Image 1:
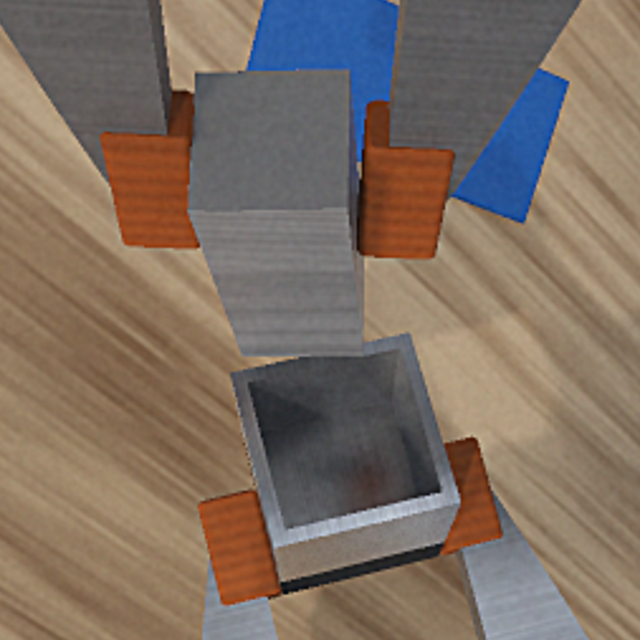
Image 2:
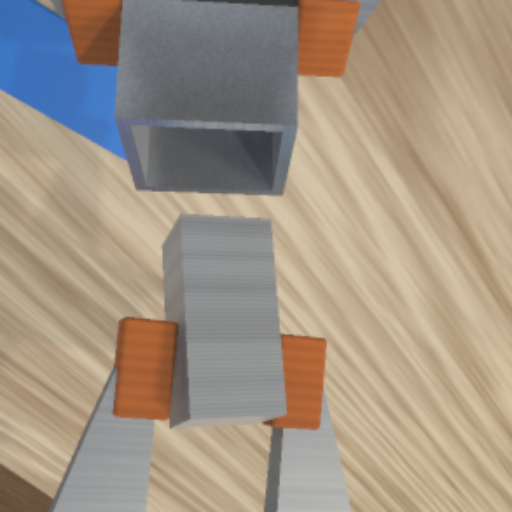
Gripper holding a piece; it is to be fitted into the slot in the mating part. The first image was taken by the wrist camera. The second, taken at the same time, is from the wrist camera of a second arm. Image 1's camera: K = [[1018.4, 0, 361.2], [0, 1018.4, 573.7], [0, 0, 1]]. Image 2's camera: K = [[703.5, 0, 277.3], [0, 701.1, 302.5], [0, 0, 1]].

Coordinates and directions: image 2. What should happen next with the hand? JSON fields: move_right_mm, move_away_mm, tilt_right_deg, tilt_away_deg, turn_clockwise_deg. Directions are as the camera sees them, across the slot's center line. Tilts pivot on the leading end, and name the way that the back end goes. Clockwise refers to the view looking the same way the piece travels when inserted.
{"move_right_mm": -1.3, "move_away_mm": -17.7, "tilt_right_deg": -5, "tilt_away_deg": 0, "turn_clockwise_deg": -16}
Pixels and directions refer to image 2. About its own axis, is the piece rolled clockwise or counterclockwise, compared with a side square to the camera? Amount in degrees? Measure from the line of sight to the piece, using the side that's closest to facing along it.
Clockwise, 16.2 degrees
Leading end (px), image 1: (304, 300)
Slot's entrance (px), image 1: (343, 436)
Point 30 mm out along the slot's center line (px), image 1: (349, 328)
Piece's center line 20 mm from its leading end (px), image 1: (285, 214)
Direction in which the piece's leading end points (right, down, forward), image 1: [0.05, 0.22, 0.98]
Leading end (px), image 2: (214, 232)
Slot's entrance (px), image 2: (208, 161)
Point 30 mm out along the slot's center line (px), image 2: (202, 352)
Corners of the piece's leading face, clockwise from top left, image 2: (180, 213), (271, 218), (243, 248), (161, 245)
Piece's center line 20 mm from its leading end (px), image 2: (221, 342)
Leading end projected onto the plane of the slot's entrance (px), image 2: (215, 204)
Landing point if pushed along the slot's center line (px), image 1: (304, 319)
